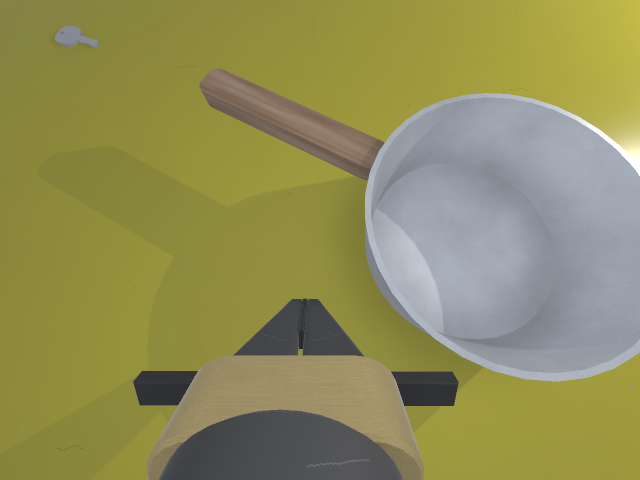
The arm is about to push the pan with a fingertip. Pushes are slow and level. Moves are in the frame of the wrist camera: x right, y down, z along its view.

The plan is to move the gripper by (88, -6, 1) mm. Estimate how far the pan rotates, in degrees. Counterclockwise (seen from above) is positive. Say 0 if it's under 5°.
22
